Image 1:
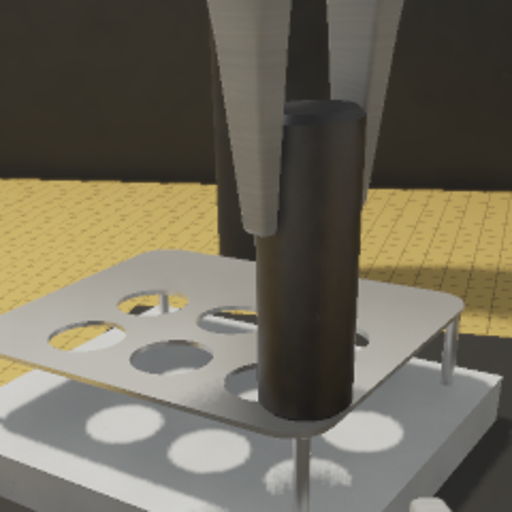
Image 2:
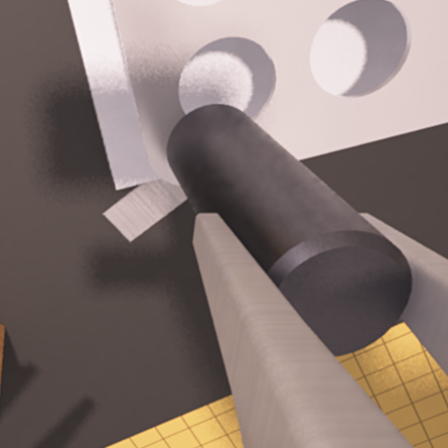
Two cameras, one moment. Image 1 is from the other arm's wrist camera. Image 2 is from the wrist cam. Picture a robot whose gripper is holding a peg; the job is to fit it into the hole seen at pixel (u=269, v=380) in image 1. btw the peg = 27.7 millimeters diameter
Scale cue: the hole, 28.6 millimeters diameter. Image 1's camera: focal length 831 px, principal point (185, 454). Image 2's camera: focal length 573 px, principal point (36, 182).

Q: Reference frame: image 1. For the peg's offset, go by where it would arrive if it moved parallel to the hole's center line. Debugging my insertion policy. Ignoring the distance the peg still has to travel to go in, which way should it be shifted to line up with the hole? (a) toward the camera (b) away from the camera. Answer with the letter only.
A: b

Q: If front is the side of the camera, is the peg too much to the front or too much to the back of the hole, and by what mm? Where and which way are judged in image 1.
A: Too much to the front, 15.4 mm.

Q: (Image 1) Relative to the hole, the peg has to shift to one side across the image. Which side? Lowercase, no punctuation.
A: left

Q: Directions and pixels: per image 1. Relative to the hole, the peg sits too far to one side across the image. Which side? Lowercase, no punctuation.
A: right
